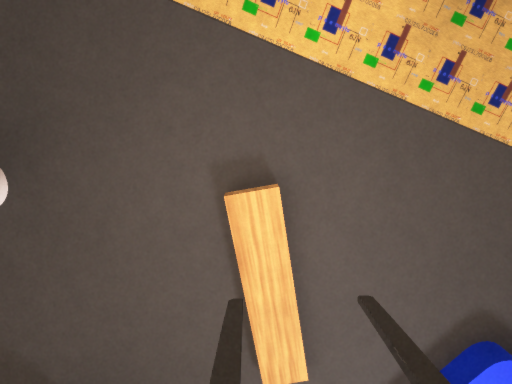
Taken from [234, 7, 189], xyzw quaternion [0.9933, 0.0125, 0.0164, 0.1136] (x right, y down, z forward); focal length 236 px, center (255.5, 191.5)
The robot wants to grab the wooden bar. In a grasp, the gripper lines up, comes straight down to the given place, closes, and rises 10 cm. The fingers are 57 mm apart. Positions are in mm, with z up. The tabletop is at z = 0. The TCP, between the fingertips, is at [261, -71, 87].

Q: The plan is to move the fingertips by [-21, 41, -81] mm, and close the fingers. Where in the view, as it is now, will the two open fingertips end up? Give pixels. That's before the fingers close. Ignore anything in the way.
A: [219, 186] and [291, 185]

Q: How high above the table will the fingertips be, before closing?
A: 6 mm

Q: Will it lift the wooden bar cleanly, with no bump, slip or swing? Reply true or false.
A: false
